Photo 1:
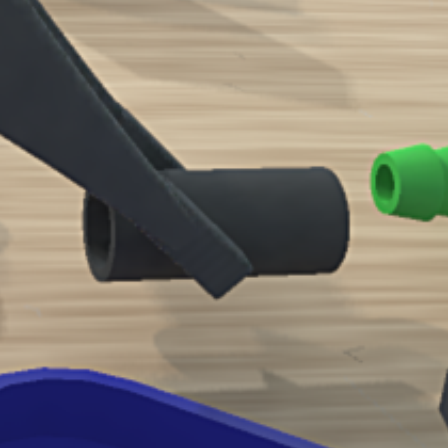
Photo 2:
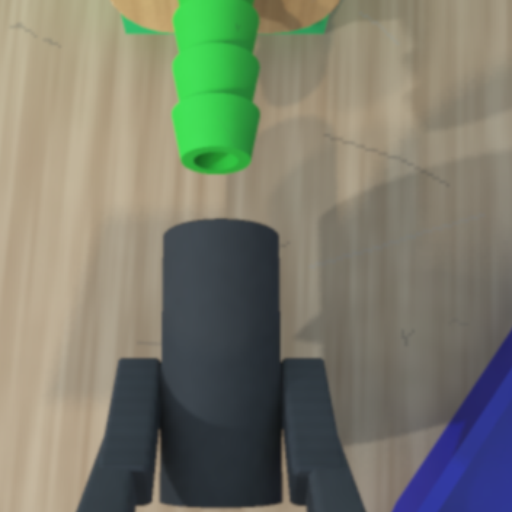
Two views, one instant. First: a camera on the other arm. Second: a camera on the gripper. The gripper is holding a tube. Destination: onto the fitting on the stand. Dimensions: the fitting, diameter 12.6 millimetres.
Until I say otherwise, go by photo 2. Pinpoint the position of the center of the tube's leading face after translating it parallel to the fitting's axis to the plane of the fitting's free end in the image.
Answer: x=221, y=177

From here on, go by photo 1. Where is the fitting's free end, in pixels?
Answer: x=384, y=183

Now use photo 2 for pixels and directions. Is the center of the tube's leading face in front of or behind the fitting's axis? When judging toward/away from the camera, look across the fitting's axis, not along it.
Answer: behind

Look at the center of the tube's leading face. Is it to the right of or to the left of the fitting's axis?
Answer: right

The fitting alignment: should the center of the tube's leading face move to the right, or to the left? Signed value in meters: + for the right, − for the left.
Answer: -0.0007

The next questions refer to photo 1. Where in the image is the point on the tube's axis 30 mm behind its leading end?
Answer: x=147, y=225

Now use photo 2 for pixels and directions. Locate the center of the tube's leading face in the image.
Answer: x=221, y=236

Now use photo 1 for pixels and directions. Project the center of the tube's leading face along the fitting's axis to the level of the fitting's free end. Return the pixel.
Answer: x=378, y=218

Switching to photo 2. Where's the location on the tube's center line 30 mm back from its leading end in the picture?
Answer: x=221, y=443

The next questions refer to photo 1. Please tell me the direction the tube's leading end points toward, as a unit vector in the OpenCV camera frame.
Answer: [0.98, -0.01, 0.19]

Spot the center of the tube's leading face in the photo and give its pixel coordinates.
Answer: x=326, y=220

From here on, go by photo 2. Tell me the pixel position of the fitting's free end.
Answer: x=215, y=161

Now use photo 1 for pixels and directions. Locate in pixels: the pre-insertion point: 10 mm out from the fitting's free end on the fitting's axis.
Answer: x=326, y=185
